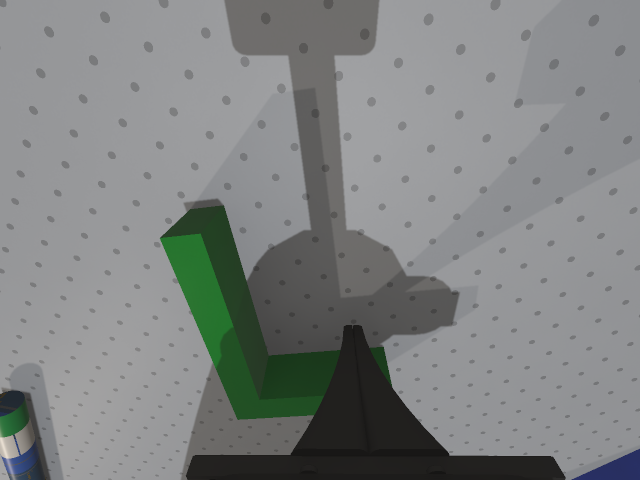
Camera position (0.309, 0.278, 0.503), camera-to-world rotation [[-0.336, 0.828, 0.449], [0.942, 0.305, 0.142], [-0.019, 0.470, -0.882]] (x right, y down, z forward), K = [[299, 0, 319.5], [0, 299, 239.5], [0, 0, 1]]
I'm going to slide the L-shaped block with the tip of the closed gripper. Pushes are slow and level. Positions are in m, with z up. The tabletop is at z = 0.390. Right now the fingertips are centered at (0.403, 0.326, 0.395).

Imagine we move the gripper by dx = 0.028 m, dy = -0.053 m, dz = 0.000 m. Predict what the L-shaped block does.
It slides along with almost no turn.

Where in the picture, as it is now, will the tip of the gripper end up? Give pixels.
(231, 338)

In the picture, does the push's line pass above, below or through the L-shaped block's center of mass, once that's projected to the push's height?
Through it
